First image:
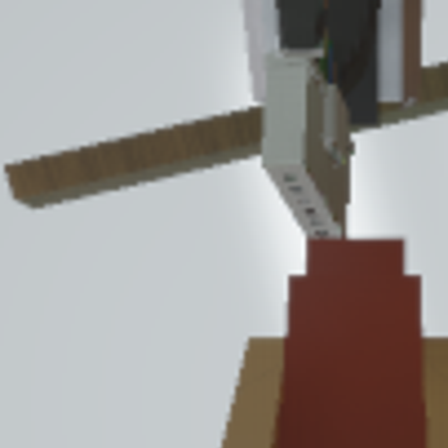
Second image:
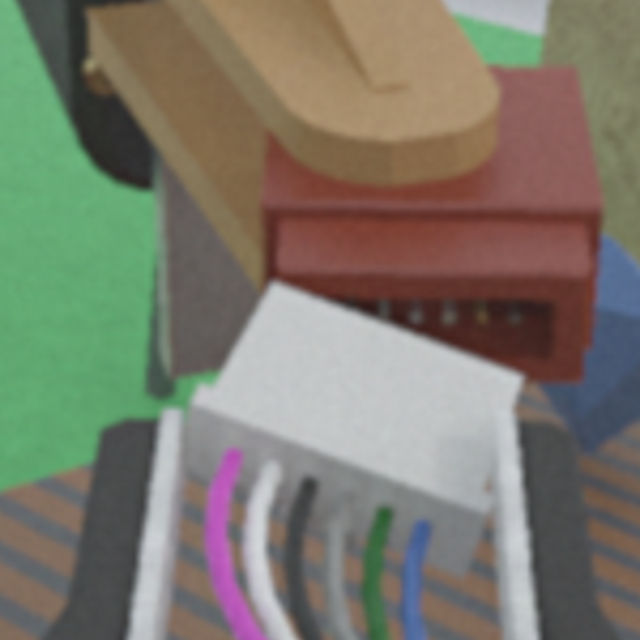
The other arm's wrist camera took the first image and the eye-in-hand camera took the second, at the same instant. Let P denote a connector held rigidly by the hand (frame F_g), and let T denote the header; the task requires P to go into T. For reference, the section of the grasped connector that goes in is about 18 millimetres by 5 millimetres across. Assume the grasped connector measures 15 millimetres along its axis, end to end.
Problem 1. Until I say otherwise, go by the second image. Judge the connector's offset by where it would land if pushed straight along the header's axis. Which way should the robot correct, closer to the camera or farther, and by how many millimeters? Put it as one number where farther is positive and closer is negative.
+6 mm
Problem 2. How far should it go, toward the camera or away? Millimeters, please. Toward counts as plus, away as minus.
-6 mm
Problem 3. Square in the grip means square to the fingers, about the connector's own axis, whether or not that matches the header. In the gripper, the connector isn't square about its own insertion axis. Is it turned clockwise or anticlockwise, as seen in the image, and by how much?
clockwise, 14°
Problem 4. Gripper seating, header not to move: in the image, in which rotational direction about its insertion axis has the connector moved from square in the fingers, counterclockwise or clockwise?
Clockwise
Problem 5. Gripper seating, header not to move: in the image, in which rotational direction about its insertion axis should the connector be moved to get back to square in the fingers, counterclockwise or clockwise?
Counterclockwise
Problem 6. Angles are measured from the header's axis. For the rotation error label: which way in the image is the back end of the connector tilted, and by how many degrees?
Left, 15°
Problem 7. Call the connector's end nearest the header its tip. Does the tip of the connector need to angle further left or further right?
Further left
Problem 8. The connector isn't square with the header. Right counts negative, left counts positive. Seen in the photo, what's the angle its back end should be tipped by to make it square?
-15°
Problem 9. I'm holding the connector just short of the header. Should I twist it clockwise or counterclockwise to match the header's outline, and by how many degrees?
Counterclockwise, 14 degrees.
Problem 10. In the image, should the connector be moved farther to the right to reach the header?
Yes
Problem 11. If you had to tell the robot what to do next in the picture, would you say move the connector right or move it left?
I'd say move it right.
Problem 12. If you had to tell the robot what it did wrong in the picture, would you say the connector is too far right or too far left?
I'd say it's too far left.
